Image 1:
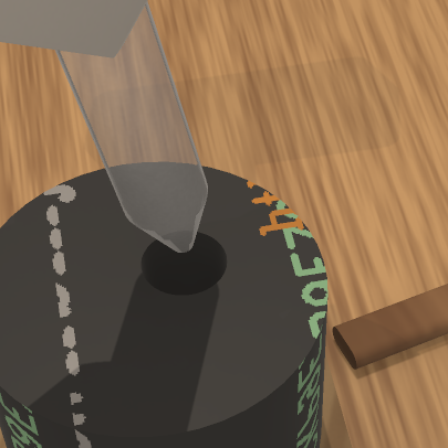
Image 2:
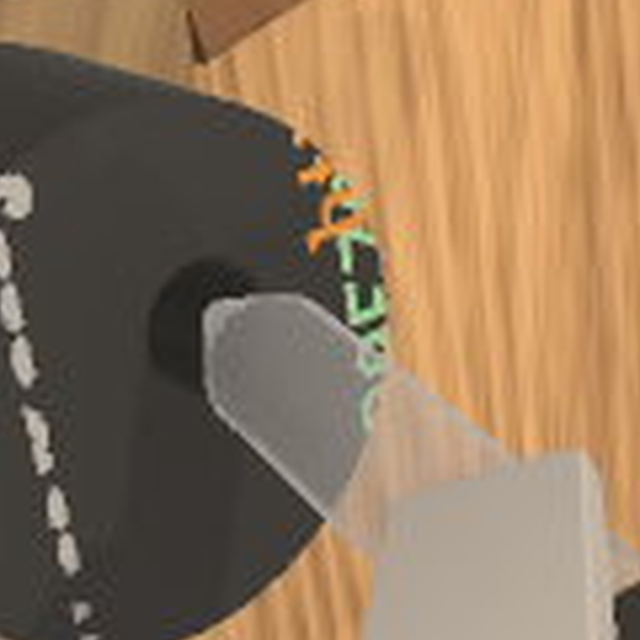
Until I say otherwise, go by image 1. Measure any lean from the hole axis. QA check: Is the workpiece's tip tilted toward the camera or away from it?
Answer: The tip is tilted 3° away from the camera.
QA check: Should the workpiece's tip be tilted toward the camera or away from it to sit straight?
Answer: The tip should be tilted 3° toward the camera.
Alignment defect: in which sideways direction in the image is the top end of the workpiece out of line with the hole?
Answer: Left
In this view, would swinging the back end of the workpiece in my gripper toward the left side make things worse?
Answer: Yes
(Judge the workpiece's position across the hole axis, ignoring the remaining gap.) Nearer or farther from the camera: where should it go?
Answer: nearer
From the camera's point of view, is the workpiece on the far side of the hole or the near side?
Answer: The far side
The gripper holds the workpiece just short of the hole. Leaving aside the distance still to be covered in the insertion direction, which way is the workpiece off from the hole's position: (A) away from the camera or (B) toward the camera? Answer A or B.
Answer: A
